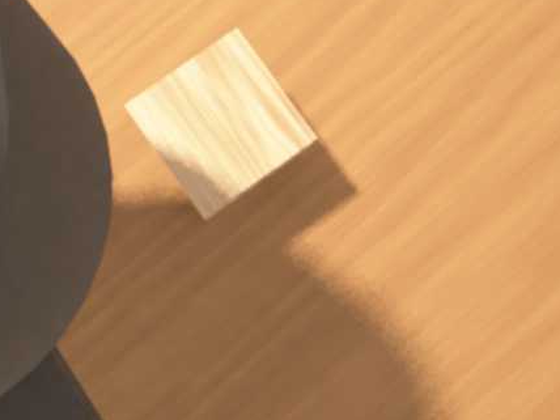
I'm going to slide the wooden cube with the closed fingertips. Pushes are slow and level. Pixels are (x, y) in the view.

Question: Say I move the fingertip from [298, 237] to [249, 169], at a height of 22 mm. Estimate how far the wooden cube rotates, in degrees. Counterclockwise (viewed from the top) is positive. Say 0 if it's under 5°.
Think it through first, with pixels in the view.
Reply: In the view, it goes mostly up.
The center of mass is at [220, 131].
The push's line passes through the center of mass.
Pushing up, through the center of mass, slides it with almost no turn.
Answer: 0
